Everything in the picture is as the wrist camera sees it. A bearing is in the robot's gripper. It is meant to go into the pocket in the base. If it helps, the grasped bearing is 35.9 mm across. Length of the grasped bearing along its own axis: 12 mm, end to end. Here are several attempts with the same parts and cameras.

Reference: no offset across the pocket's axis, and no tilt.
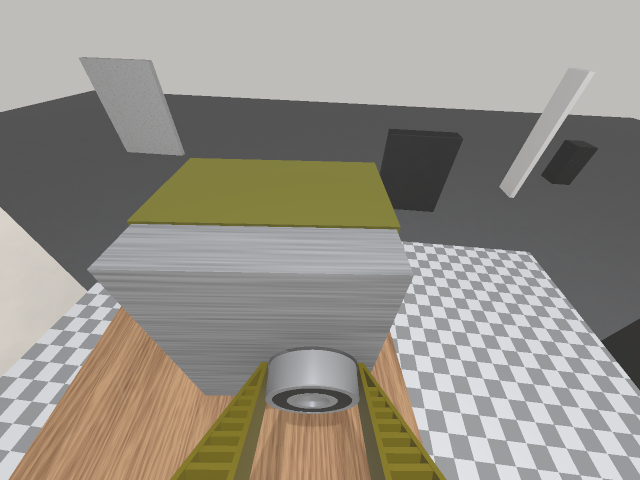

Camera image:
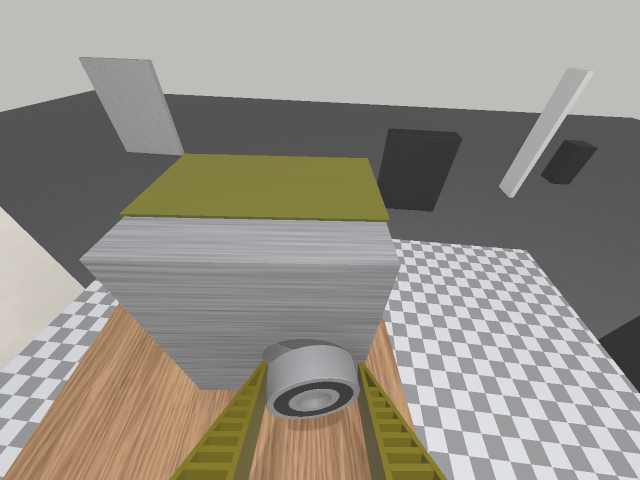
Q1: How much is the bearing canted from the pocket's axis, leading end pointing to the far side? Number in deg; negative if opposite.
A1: 6
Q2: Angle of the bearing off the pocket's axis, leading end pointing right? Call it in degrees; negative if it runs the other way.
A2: -8
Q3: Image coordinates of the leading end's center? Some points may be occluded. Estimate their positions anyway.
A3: (310, 369)
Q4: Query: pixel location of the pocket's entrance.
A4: (306, 359)
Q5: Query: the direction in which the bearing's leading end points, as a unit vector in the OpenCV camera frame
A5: [-0.14, -0.59, 0.80]

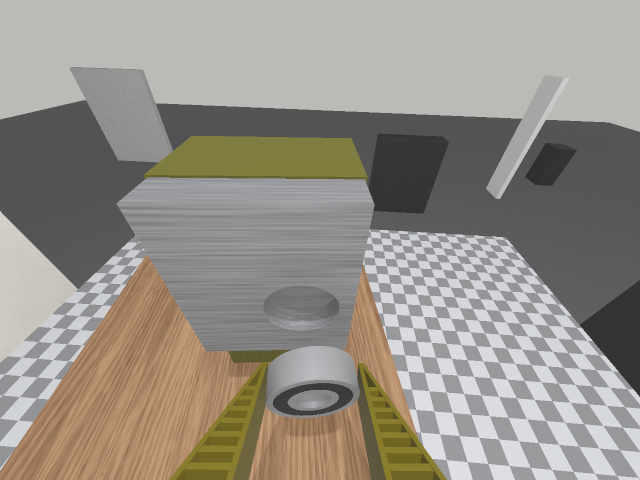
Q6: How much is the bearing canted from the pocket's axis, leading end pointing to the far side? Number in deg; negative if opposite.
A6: 3
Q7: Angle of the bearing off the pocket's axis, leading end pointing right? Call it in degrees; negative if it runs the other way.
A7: -4
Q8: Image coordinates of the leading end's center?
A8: (311, 369)
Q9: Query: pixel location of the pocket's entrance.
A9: (301, 310)
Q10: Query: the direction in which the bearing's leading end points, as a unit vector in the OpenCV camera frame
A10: [-0.10, -0.60, 0.80]

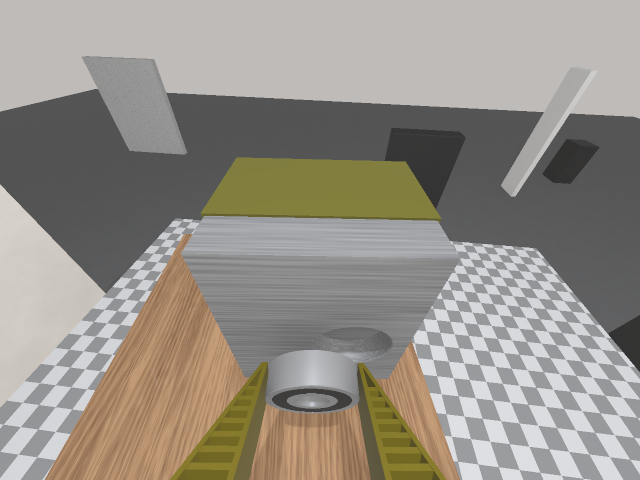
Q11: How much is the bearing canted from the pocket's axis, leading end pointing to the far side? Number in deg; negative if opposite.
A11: 0
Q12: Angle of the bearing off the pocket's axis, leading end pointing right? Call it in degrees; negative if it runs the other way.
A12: 0
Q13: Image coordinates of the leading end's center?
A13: (313, 368)
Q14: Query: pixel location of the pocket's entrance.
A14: (352, 347)
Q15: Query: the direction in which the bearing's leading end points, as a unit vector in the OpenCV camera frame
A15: [0.00, -0.67, 0.75]

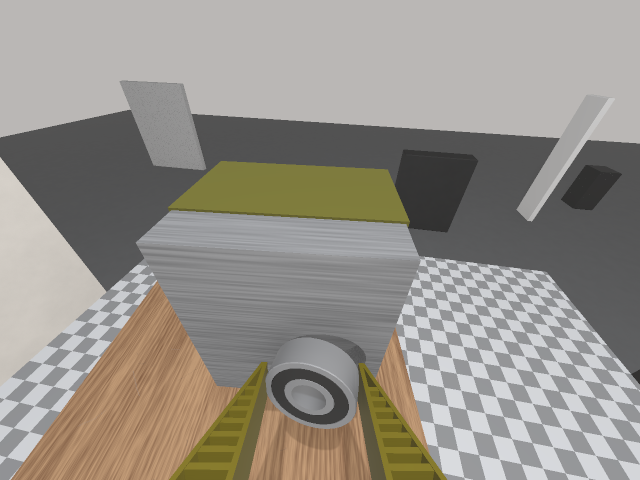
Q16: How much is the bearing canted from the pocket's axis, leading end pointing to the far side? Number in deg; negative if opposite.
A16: 13
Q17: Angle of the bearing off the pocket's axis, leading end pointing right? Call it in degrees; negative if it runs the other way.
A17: 11
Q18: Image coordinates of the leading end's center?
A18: (316, 370)
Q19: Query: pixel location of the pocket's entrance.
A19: (322, 358)
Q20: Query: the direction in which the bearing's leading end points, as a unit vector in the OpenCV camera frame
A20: [0.24, -0.39, 0.89]

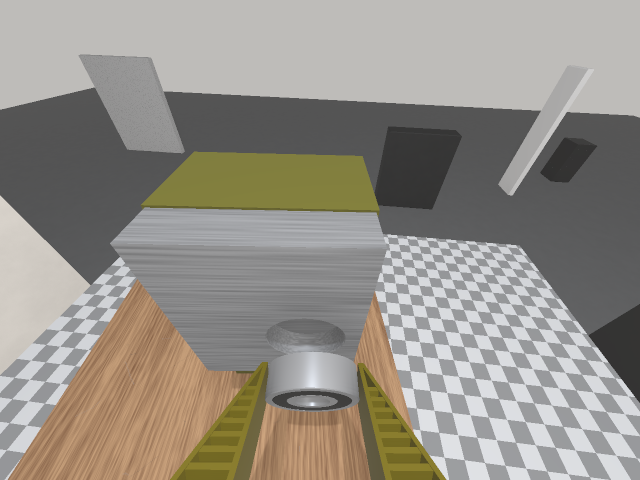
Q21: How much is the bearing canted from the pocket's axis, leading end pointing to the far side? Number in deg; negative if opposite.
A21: -2
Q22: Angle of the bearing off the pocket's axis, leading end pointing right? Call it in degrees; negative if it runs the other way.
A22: 0
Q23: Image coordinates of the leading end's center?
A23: (313, 368)
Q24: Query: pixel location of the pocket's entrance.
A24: (305, 339)
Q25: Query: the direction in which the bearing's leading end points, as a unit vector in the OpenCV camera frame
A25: [0.00, -0.70, 0.72]

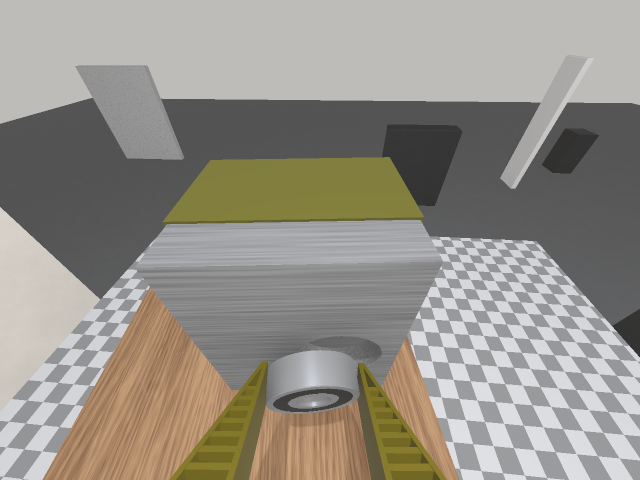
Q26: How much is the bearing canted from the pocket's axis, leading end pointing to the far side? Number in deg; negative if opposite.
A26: -1
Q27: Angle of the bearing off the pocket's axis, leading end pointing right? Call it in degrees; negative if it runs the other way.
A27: -4
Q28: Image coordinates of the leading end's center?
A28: (311, 368)
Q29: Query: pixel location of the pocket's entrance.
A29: (338, 356)
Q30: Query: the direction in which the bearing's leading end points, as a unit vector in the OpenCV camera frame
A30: [-0.09, -0.68, 0.73]

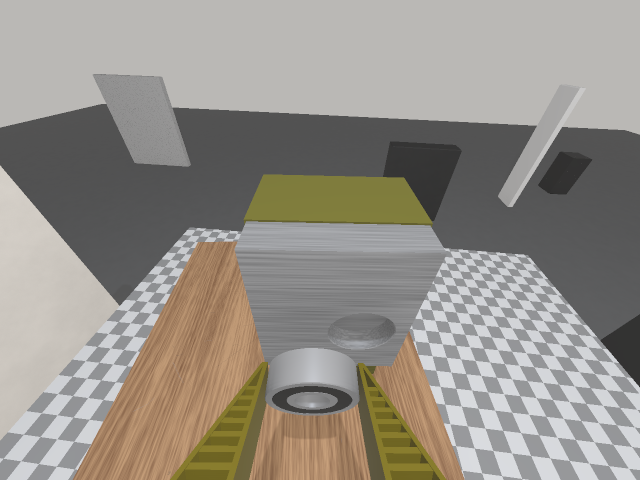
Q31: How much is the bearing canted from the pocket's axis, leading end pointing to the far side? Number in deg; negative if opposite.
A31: 0
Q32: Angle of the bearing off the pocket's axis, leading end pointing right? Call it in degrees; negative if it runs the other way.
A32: 0
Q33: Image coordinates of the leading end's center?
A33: (313, 368)
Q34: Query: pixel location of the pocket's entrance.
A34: (361, 333)
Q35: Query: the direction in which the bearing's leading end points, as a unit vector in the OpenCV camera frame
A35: [0.00, -0.63, 0.77]
